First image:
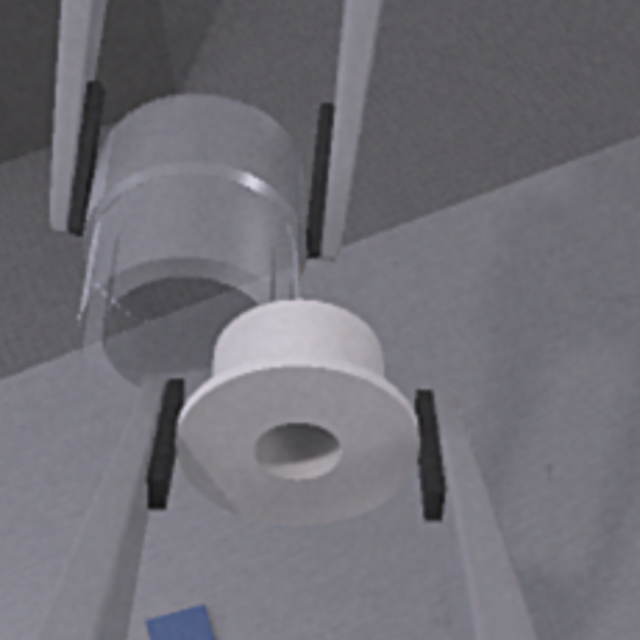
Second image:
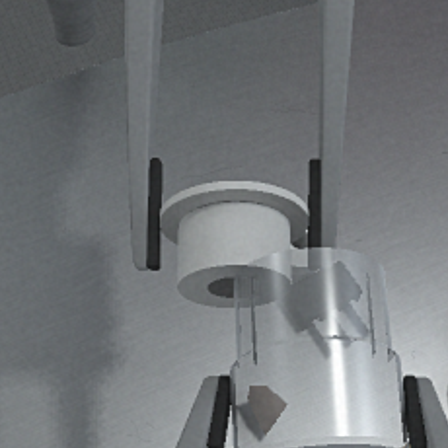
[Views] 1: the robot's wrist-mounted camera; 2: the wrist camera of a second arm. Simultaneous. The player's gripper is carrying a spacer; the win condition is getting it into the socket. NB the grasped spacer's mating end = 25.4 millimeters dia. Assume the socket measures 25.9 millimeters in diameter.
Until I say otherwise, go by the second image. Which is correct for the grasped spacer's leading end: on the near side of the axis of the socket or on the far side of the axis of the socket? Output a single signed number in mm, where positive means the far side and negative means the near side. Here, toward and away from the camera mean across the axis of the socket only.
+3.3
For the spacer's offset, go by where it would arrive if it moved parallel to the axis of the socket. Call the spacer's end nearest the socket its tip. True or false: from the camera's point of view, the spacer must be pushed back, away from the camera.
False
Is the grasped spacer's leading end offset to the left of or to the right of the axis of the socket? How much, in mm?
Left, 16.5 mm
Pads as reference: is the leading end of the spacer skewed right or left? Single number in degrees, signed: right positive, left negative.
+1.6
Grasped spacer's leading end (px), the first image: (298, 362)
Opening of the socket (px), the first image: (188, 341)
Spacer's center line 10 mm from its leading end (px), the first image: (298, 411)
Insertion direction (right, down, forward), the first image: [-0.04, -0.70, 0.71]
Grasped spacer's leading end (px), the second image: (234, 287)
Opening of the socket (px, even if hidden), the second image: (309, 279)
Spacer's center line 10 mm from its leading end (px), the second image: (234, 247)
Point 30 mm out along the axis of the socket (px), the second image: (301, 162)
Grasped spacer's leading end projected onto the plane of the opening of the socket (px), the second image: (234, 289)
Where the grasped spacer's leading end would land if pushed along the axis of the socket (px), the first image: (298, 360)
